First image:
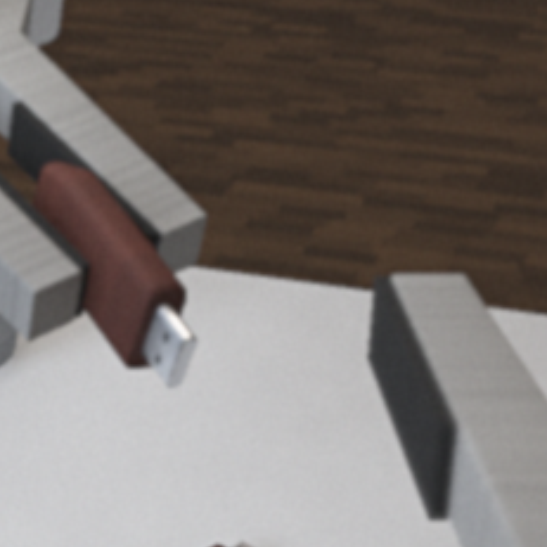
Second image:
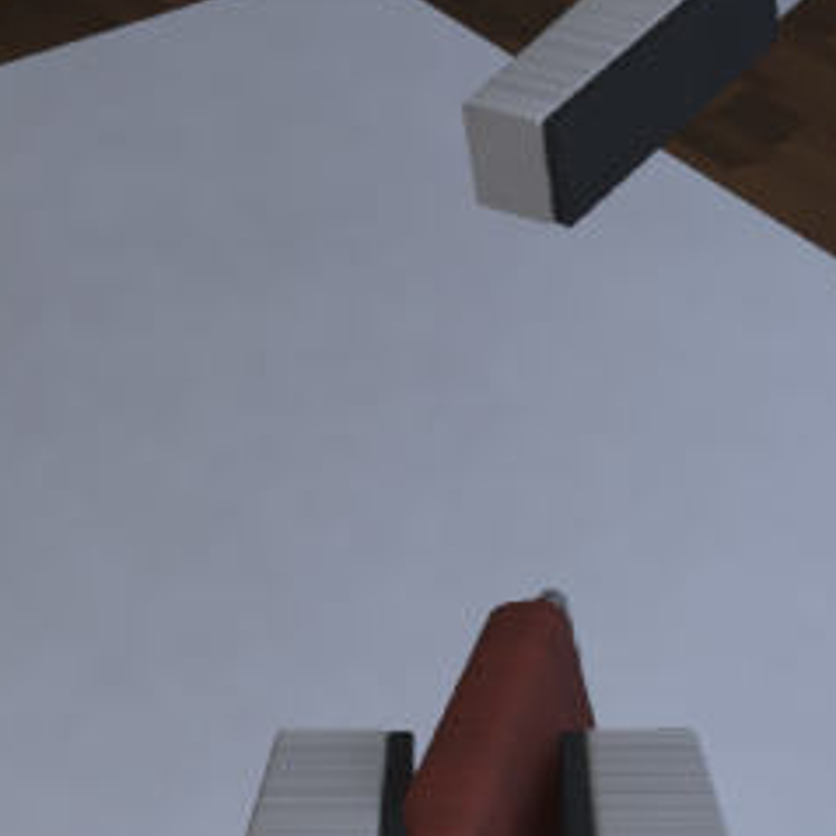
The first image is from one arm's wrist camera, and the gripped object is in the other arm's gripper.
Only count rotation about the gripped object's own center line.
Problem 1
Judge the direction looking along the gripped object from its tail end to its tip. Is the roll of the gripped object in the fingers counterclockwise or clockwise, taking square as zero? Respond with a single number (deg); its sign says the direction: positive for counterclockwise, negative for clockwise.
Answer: 14

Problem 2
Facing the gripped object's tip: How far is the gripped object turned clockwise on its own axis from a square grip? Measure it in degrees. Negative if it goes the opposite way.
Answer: 14

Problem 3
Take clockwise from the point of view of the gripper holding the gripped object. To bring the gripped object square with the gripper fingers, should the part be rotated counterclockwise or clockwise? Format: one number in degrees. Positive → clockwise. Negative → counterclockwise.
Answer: 14

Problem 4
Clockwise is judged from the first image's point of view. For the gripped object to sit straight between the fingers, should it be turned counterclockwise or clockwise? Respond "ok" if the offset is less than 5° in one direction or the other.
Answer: counterclockwise
